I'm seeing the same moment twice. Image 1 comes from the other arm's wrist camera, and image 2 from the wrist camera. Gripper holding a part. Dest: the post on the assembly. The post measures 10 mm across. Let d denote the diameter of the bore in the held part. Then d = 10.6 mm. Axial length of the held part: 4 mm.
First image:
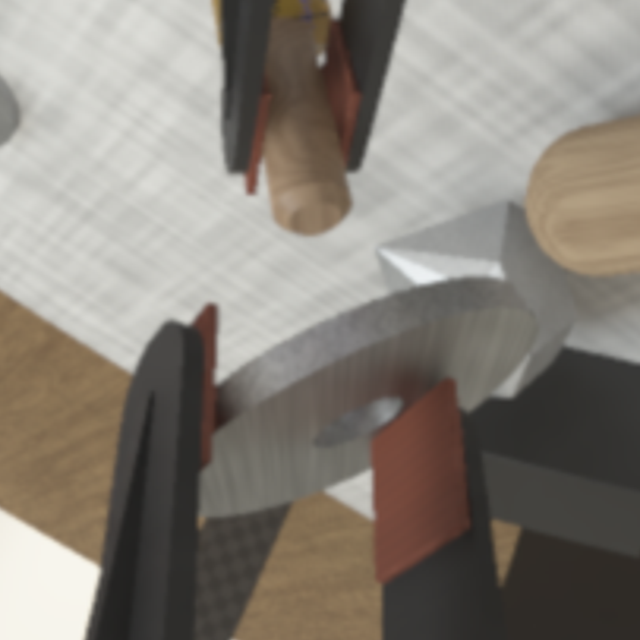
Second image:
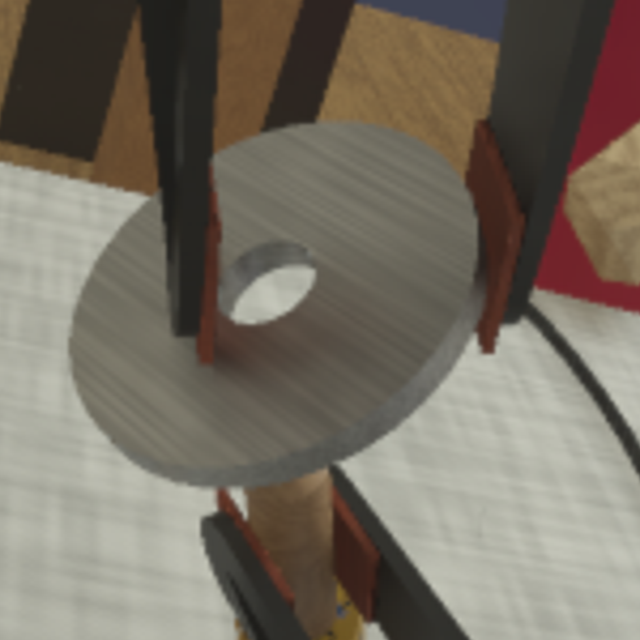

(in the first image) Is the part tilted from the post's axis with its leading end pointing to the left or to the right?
left
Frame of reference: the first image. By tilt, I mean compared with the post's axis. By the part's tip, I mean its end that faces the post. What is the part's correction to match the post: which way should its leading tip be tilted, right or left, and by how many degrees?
Right, 14.8 degrees
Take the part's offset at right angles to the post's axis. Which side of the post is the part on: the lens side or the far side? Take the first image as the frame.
the lens side
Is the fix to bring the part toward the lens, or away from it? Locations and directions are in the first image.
Away from the lens, 1.3 mm.
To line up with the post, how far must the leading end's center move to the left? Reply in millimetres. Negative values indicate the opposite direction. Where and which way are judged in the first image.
-0.6
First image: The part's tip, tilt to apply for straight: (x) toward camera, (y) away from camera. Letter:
y
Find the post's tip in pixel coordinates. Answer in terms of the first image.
[314, 219]
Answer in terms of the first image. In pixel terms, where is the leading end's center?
[342, 391]
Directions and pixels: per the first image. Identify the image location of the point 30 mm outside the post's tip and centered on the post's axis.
[355, 438]
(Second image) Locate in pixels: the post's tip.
[284, 457]
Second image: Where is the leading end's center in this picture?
[280, 306]
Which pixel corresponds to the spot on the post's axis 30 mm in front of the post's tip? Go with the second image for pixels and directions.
[264, 265]
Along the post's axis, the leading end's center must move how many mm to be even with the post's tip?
24.6 mm
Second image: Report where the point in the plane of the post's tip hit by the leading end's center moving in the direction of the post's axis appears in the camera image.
[295, 460]
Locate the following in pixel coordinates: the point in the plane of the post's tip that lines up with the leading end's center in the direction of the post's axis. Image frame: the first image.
[309, 214]
